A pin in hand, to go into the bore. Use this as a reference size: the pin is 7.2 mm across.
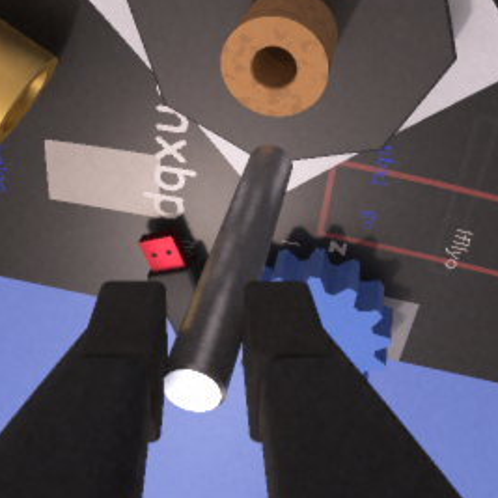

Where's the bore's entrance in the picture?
[274, 67]
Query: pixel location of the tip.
[270, 163]
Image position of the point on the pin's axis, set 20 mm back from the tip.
[247, 231]
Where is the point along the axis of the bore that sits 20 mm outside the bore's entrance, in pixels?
[254, 109]
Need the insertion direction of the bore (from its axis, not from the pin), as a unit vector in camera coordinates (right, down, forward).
[0.24, -0.67, 0.70]
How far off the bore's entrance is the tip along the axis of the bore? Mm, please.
24.1 mm
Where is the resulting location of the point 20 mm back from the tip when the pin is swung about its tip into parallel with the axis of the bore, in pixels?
[247, 231]
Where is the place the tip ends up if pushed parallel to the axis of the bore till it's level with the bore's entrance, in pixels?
[291, 105]
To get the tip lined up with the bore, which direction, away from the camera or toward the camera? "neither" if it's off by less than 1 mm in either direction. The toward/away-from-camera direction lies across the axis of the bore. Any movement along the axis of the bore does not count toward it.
toward
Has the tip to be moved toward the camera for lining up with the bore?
yes
